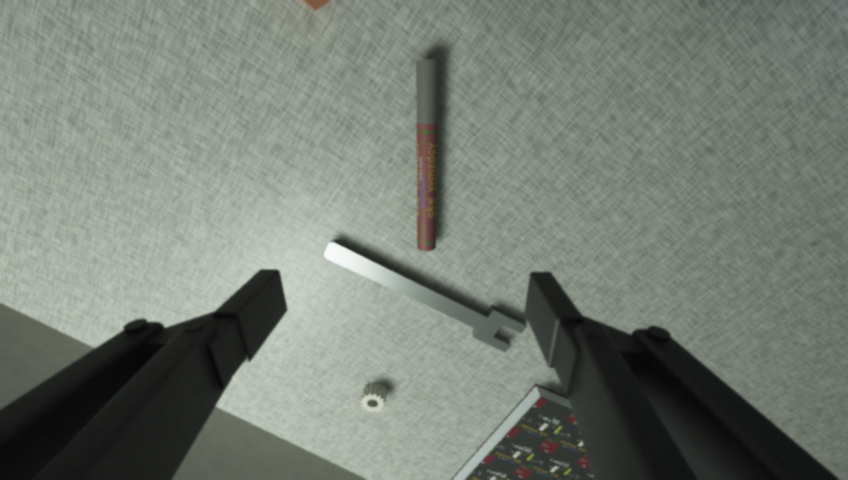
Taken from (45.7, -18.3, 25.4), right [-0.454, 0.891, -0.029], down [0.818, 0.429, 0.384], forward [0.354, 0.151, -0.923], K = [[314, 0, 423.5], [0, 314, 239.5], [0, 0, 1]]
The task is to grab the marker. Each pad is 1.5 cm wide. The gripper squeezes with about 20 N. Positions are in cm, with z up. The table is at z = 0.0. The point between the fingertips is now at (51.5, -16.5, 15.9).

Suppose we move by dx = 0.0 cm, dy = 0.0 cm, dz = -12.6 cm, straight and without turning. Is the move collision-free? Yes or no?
Yes
